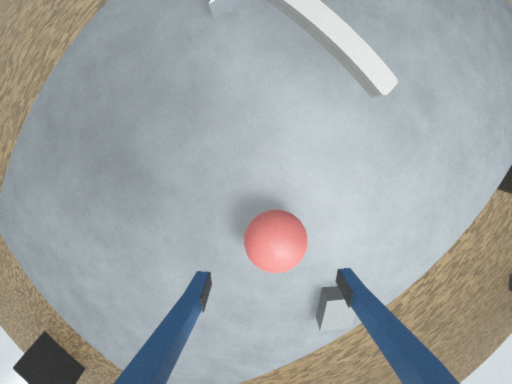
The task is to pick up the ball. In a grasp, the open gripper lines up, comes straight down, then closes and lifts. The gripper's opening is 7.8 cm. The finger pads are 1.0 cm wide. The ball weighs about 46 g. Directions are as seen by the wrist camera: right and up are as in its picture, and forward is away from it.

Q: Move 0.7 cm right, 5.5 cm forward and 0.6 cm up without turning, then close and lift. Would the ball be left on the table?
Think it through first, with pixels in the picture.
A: Open fingertips: [231, 247] and [322, 246]
Their height above the table: 2.7 cm
Way in: clear.
The fingers overlap it by 2.6 cm from their tips.
Width at the pads: 5.2 cm
Once gripped, the pads press on it head-on.
Weight: about 46 g
Center of mass: [275, 241], 0.6 cm horizontally from the middle of where it's gripped
The pads can hold that.
Answer: No
